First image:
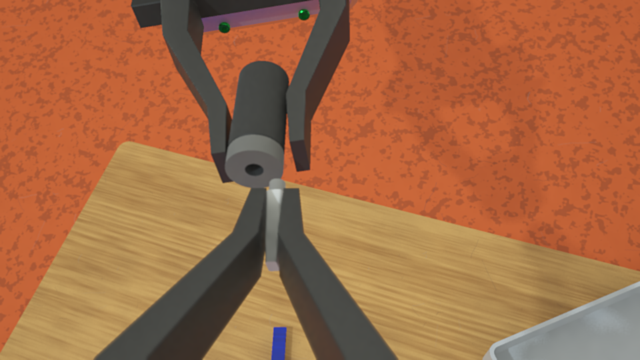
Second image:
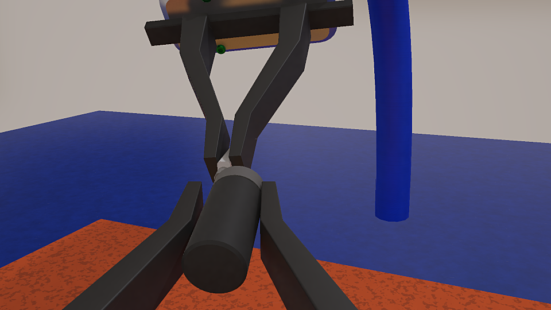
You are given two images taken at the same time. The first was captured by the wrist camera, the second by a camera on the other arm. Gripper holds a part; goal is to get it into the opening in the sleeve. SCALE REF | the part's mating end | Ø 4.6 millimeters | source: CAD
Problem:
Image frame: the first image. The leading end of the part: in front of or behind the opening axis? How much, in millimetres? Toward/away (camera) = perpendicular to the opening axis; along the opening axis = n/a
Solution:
2.0 mm in front
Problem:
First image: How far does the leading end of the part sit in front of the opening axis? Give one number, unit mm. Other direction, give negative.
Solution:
2.0
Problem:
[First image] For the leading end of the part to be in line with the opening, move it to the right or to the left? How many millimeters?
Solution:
6.9 mm left
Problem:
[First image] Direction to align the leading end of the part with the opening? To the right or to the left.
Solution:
left
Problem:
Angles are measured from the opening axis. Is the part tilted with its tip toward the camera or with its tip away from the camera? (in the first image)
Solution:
It's tilted 5° with its tip toward the camera.
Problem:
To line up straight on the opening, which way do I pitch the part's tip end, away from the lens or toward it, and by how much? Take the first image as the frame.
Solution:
Away from the lens, 5°
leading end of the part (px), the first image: [277, 183]
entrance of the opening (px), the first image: [254, 170]
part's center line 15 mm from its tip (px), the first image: [274, 229]
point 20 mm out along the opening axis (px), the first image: [248, 226]
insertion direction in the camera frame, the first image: [0.01, -0.77, 0.64]
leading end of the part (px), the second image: [220, 178]
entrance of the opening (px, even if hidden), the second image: [239, 189]
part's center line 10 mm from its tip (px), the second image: [226, 167]
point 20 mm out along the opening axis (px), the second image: [248, 161]
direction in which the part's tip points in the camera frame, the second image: [-0.11, 0.36, -0.93]
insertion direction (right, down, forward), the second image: [-0.10, 0.44, -0.89]
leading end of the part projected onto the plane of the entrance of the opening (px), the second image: [217, 187]
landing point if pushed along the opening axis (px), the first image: [278, 167]
